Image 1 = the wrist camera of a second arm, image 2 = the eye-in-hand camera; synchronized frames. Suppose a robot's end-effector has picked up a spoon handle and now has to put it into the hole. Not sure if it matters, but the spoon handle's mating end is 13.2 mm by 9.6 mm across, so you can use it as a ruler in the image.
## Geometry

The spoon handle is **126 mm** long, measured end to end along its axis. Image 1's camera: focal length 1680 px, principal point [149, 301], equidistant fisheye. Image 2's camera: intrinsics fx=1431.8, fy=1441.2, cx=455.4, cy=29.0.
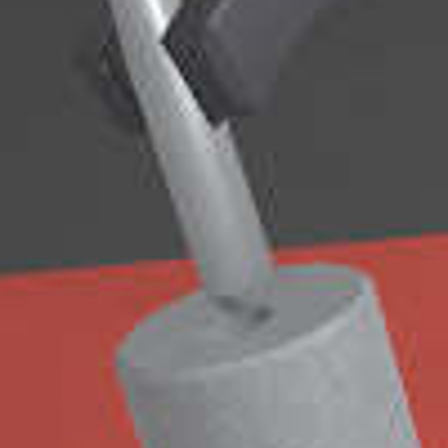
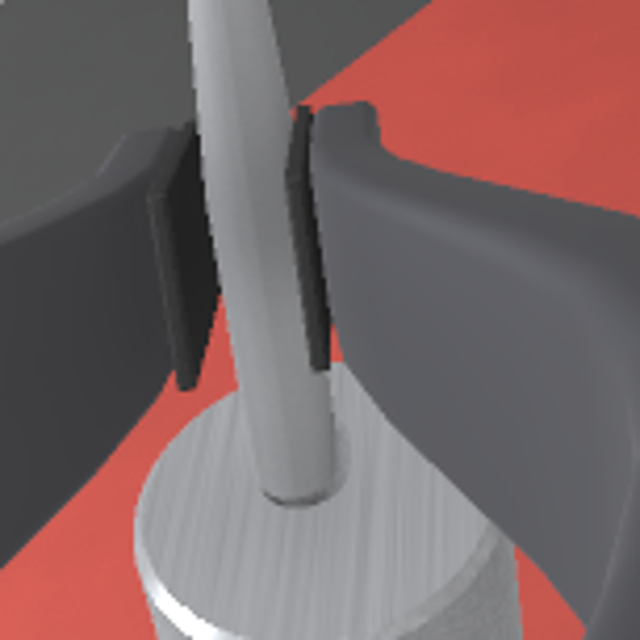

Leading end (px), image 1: [247, 304]
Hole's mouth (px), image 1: [235, 325]
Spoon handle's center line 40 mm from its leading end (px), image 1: [168, 67]
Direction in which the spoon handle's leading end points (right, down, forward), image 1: [0.32, 0.91, 0.26]
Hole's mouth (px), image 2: [305, 459]
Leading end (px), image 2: [298, 477]
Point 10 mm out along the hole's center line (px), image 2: [293, 397]
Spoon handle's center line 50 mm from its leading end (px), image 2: [245, 118]
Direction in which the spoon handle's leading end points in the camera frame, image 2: [0.05, 0.85, 0.52]
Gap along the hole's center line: 1.8 mm
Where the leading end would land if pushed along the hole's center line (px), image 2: [301, 487]
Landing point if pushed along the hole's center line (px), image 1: [251, 314]
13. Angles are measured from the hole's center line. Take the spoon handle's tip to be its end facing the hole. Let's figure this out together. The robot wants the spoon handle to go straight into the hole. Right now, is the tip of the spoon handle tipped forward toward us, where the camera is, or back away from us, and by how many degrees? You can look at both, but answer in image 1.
Forward toward us, 2 degrees.
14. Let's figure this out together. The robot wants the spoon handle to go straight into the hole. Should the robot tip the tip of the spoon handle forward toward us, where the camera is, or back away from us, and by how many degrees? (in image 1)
Back away from us, 2 degrees.
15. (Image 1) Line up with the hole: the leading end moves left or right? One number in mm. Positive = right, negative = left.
-2.9
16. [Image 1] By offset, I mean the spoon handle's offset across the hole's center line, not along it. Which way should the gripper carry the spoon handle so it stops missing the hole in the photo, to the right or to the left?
It should carry it to the left.
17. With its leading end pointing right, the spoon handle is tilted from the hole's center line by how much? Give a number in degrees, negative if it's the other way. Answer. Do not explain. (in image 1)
1
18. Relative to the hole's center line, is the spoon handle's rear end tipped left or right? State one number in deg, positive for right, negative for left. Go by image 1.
-1
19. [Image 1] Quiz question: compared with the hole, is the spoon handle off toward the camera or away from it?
Away from it
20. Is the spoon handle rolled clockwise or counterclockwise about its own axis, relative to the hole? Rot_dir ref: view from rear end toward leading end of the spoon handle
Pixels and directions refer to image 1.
Counterclockwise
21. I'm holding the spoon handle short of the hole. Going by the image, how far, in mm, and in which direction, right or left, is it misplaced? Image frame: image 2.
1.2 mm, left
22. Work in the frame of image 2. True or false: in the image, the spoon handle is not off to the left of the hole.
False
